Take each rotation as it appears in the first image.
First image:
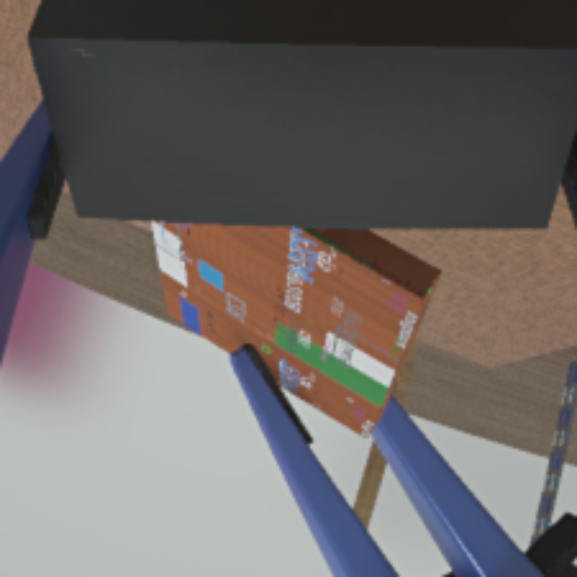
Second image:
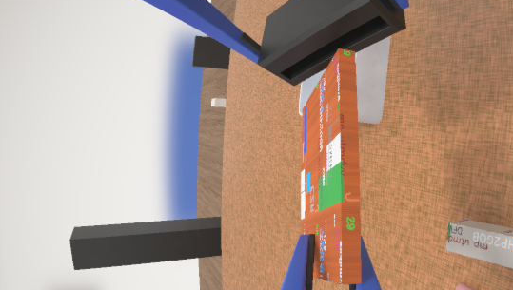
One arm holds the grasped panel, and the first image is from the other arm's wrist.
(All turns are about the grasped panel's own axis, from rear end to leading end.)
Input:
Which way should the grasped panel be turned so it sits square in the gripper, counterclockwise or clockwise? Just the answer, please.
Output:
clockwise
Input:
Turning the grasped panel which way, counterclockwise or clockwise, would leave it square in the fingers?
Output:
clockwise
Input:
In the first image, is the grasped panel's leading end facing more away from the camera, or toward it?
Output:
toward
